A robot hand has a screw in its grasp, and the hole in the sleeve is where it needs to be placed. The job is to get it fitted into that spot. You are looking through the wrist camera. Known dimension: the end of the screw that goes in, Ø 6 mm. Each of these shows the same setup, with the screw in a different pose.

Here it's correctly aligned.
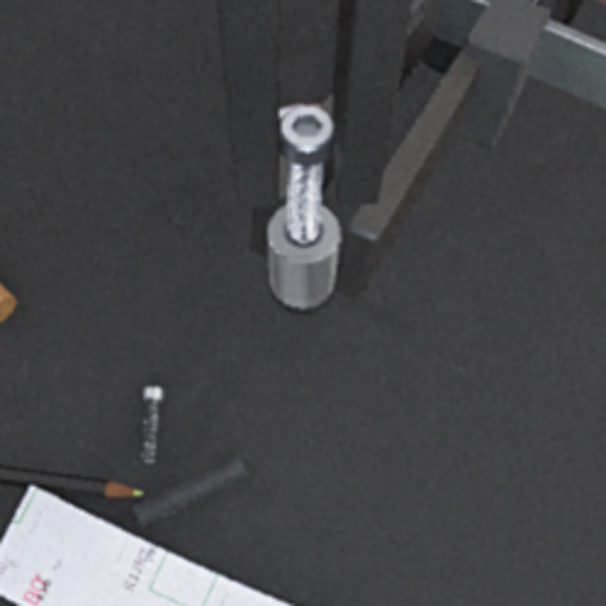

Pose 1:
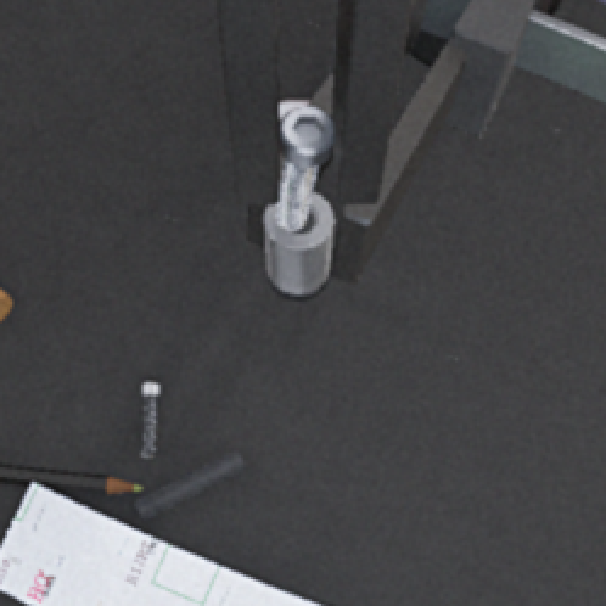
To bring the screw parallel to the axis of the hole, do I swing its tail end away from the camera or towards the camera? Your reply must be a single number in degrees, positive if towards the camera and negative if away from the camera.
-5
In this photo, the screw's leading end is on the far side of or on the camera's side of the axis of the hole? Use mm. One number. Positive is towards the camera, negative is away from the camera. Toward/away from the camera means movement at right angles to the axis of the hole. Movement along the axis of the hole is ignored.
1.9
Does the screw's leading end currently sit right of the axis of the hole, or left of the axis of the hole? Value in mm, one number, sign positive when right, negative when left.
-1.6
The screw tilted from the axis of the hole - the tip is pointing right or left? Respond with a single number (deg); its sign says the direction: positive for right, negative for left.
-5
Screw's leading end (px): (291, 217)
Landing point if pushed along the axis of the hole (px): (291, 225)

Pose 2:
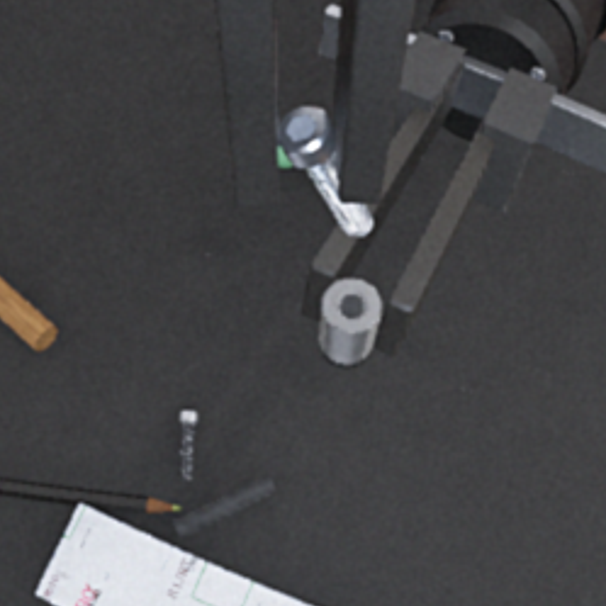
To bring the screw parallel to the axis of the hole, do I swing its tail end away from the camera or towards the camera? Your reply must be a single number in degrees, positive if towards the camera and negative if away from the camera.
-5
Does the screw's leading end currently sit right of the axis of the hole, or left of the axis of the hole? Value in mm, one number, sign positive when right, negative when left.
-1.4
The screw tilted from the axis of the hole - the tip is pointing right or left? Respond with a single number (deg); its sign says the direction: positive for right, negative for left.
20
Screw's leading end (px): (358, 223)
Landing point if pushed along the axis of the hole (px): (346, 303)

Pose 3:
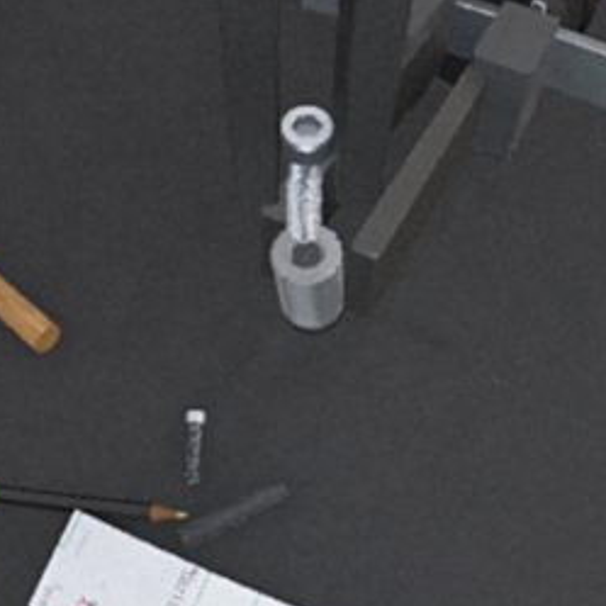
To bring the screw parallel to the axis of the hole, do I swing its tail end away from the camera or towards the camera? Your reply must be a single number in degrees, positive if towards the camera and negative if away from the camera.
-2
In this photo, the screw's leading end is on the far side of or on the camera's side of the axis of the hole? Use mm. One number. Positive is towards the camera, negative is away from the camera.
-2.2
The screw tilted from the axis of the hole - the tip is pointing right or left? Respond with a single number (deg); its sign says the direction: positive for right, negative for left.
-5
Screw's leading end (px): (303, 230)
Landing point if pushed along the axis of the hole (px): (305, 242)

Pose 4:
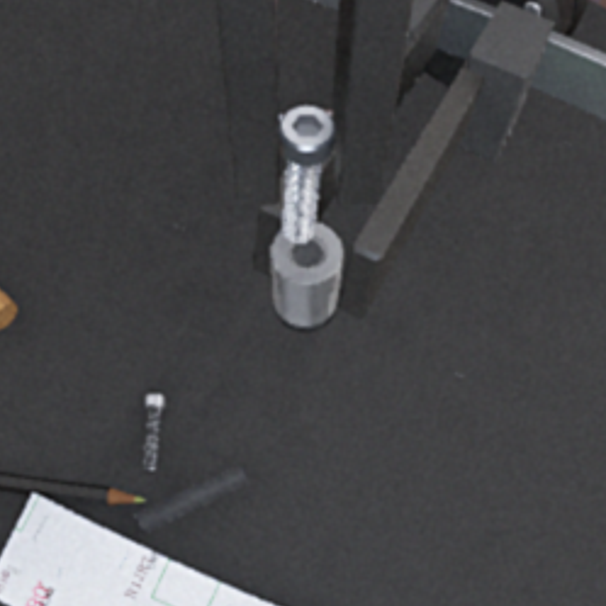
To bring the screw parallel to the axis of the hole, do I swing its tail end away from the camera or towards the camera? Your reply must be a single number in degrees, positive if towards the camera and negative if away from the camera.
1
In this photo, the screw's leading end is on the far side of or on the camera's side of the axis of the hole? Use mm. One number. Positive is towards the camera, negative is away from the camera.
-3.2
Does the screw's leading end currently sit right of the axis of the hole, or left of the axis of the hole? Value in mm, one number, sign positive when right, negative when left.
-1.9
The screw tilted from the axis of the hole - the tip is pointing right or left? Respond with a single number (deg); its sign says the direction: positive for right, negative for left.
-2
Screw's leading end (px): (297, 231)
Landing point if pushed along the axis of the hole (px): (297, 236)

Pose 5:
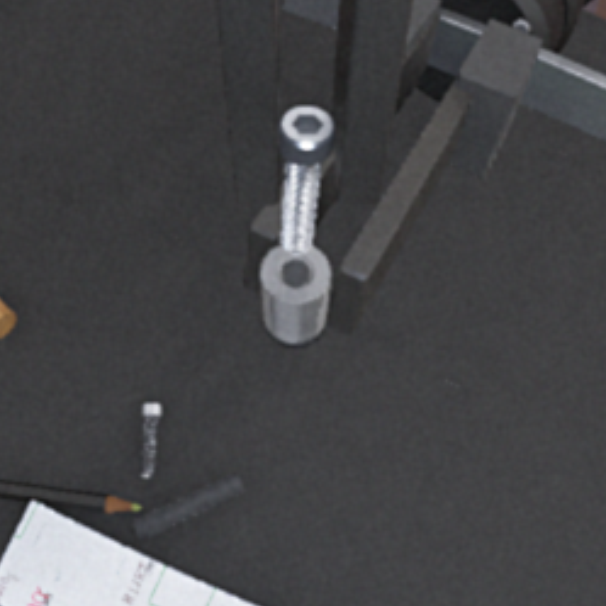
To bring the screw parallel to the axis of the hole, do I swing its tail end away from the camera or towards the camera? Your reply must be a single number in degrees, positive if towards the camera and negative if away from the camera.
6
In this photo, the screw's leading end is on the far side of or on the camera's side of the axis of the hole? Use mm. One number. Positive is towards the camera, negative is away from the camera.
-2.1
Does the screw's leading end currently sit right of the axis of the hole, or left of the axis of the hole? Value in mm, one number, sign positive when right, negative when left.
0.0
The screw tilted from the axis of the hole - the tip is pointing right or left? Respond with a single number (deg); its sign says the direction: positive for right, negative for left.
-3
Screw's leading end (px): (296, 243)
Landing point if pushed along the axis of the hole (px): (295, 262)

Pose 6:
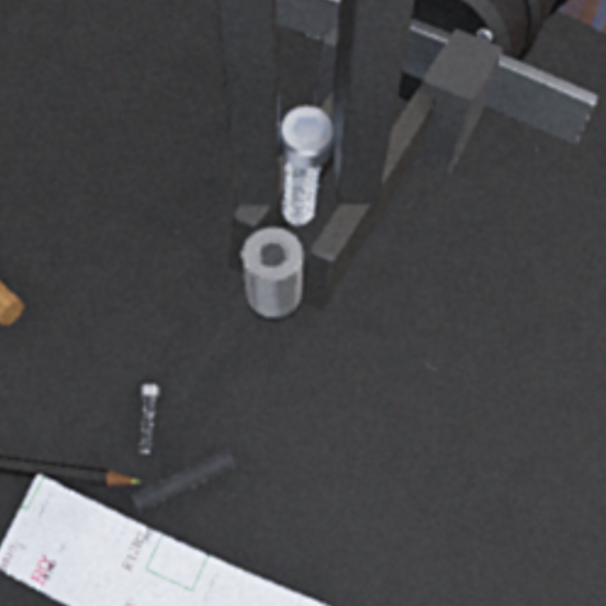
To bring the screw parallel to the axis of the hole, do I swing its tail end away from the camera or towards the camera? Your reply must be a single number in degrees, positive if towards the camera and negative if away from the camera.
-8
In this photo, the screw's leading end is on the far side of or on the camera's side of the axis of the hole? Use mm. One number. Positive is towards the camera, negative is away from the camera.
6.7
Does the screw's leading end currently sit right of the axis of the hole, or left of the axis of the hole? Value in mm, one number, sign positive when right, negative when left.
5.6
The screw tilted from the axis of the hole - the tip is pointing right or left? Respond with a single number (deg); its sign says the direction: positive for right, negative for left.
-2
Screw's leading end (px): (298, 211)
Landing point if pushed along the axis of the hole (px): (296, 278)

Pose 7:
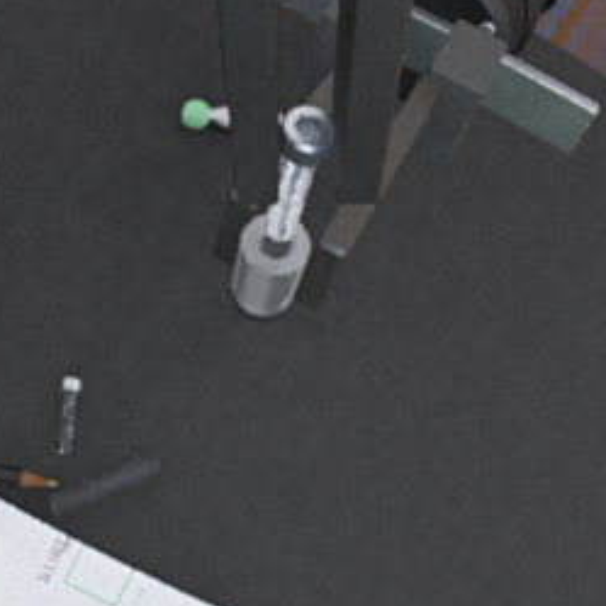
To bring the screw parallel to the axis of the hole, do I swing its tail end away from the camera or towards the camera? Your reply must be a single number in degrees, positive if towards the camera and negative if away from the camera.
0
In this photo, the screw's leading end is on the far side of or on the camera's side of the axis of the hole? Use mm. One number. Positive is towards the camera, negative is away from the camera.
0.0
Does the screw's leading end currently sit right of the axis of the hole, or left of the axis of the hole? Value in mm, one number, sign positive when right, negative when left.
-0.1
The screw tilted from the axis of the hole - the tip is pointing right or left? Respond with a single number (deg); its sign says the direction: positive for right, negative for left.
0
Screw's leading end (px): (279, 228)
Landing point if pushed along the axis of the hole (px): (275, 242)
